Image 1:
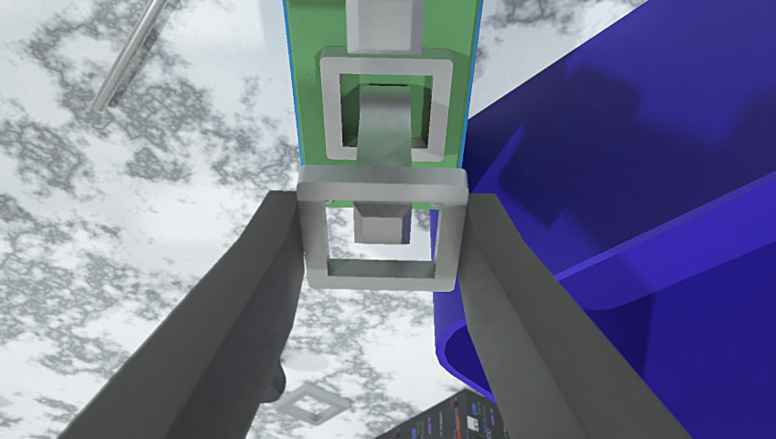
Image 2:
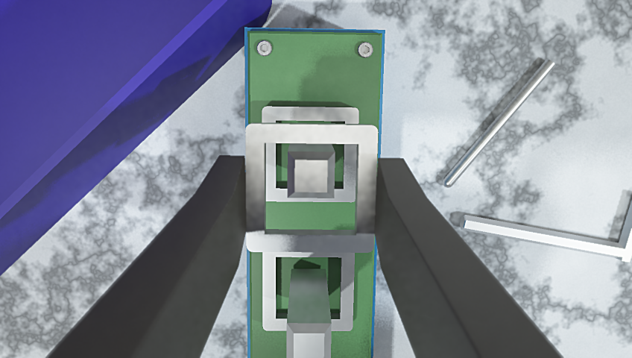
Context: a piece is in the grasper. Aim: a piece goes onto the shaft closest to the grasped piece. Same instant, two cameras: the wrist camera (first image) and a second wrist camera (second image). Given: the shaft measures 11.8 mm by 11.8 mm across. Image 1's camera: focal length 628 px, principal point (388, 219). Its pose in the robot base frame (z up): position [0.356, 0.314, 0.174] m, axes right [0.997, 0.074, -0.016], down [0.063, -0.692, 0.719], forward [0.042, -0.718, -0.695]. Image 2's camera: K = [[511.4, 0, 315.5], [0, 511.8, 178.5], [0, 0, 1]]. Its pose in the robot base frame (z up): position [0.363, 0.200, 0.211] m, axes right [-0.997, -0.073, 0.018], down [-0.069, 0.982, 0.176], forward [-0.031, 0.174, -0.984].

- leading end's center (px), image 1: (382, 223)
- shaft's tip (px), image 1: (382, 231)
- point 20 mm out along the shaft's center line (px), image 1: (379, 311)
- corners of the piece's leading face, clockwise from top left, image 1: (298, 163), (467, 167), (452, 274), (310, 270)
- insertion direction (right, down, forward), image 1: [0.02, -0.72, 0.70]
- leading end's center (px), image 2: (310, 186)
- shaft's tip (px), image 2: (311, 176)
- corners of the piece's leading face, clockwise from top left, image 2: (247, 122), (375, 124), (371, 246), (248, 245)
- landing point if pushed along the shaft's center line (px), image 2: (310, 185)
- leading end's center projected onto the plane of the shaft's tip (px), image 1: (382, 223)

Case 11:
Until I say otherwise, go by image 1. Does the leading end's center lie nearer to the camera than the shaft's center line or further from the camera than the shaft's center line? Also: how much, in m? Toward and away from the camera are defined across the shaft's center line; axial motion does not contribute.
nearer, 0.0024 m

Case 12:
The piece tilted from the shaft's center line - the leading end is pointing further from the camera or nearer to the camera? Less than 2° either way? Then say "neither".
neither

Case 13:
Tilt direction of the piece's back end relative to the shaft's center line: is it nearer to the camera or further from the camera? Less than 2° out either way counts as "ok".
ok

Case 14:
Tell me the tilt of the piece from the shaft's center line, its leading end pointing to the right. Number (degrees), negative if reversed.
0.1

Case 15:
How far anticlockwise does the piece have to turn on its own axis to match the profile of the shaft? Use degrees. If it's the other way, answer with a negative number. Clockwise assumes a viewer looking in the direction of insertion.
0.0

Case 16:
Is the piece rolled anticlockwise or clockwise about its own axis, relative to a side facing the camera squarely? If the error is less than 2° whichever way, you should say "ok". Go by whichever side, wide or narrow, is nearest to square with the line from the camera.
ok

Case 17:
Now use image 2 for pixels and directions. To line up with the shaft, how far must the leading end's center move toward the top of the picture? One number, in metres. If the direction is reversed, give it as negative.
0.0024

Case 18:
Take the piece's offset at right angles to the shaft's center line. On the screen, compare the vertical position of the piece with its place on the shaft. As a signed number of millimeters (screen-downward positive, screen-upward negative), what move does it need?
-2.4 mm
